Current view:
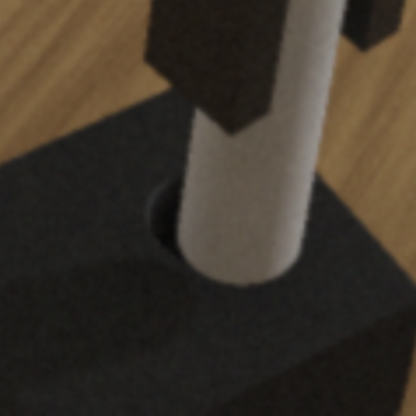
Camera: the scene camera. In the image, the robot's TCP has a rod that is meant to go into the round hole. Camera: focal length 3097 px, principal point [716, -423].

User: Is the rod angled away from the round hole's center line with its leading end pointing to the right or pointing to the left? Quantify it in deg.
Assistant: 0°
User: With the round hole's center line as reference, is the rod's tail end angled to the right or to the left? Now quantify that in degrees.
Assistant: 0°
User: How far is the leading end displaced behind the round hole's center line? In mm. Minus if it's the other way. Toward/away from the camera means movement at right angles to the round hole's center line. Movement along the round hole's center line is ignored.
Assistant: -14.3
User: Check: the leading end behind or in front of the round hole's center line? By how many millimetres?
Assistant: 14.3 mm in front
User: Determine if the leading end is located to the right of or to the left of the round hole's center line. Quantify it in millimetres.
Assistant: 5.9 mm right
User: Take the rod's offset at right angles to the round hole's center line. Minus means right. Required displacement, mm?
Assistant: 5.9 mm
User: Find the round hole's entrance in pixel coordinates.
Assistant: [212, 216]
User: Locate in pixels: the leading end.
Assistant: [238, 243]
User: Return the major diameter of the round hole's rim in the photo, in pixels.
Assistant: 124
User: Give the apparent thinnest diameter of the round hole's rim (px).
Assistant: 95
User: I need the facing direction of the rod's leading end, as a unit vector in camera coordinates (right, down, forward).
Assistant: [-0.20, 0.79, 0.58]
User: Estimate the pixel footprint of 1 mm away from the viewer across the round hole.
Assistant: 3.9
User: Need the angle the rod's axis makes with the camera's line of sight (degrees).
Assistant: 41
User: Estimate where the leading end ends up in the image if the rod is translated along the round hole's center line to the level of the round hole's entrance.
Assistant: [232, 276]
